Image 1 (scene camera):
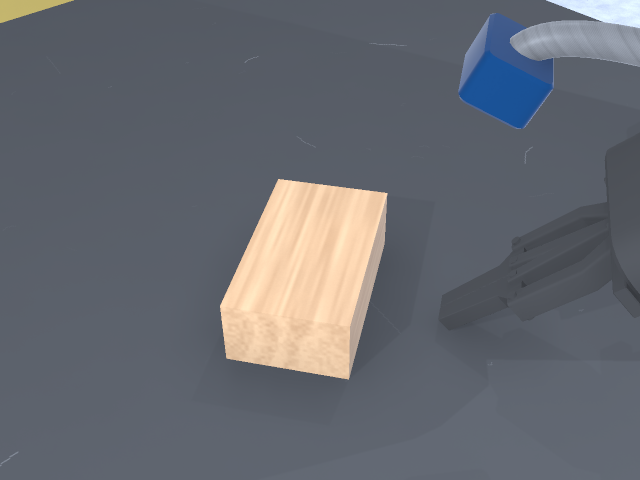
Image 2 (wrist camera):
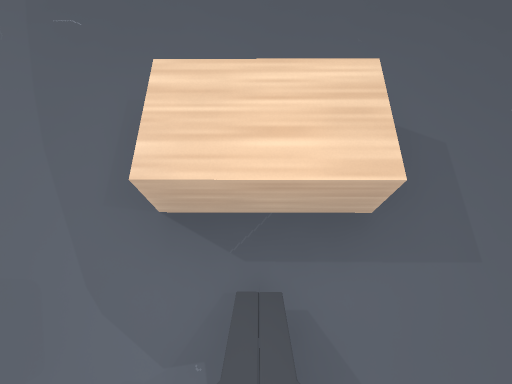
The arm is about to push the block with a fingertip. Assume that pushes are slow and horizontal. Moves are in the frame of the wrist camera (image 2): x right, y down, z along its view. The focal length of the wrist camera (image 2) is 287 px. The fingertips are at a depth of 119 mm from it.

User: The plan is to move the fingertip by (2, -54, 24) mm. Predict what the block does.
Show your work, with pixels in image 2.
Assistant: The push goes from (259, 300) to (262, 173).
In image 2, it goes mostly up.
The center of mass is at (265, 138). Projected to the push's height, it's at (265, 151).
The push's line passes through the center of mass.
Pushing up, through the center of mass, slides it with almost no turn.
Answer: It slides along with almost no turn.

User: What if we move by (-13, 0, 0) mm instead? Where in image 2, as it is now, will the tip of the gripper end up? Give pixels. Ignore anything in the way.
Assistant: (227, 300)
